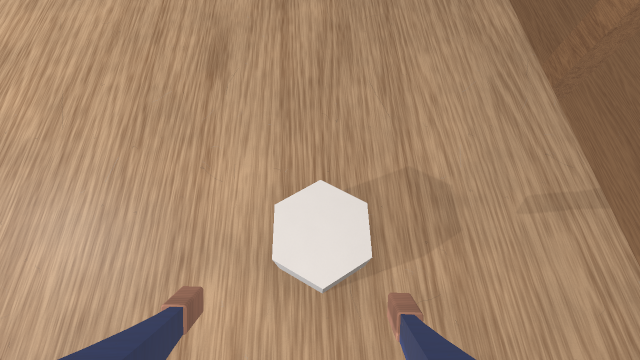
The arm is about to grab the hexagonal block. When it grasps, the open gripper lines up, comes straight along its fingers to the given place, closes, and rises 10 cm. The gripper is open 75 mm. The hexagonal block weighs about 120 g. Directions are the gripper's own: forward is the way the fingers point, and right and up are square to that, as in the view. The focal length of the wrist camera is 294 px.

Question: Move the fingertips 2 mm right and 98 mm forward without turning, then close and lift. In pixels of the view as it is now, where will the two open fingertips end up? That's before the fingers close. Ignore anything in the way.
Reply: (259, 235) and (360, 238)

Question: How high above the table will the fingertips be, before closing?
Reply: 15 mm

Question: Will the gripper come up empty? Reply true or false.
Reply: true
